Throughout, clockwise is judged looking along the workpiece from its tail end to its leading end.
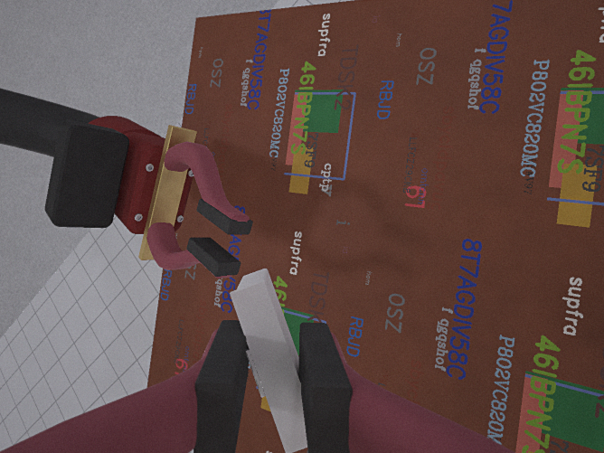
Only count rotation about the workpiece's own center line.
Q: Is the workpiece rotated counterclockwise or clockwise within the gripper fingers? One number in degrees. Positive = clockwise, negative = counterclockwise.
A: -21
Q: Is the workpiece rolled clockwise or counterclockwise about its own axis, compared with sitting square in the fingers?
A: counterclockwise
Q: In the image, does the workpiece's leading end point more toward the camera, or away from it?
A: away
